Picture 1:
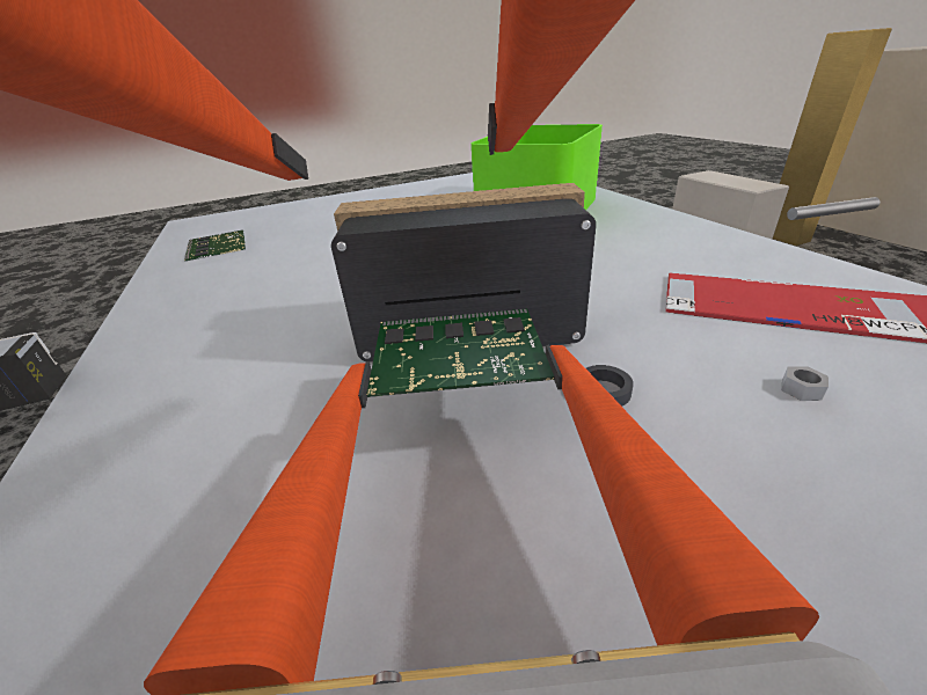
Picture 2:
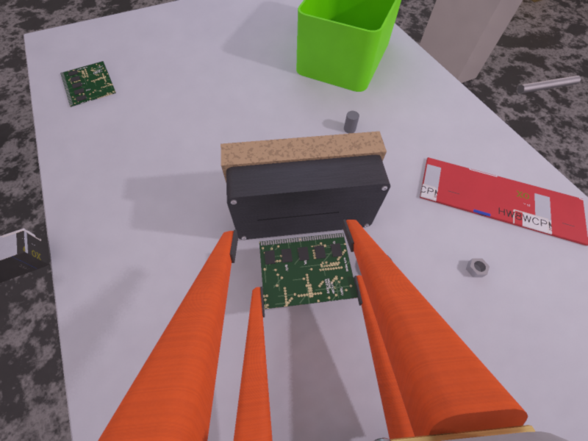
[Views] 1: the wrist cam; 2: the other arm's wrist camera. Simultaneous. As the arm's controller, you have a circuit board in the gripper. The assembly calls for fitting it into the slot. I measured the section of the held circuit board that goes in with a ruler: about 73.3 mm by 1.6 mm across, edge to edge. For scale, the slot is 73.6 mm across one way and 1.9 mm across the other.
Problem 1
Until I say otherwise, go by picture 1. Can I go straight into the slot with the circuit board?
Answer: Yes. It's lined up and straight, so guide it straight in.
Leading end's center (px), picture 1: (454, 316)
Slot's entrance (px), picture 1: (452, 297)
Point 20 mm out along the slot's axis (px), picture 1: (454, 315)
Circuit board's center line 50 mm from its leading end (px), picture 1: (459, 376)
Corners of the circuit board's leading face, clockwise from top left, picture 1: (384, 321), (524, 308), (524, 311), (384, 324)
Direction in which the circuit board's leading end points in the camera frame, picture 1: [-0.06, -0.54, 0.84]
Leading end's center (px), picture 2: (301, 237)
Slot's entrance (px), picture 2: (298, 216)
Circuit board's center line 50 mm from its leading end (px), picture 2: (310, 294)
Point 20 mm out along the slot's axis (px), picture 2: (301, 236)
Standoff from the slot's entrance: 21.1 mm
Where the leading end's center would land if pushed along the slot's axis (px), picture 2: (298, 216)
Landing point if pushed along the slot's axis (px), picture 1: (452, 297)
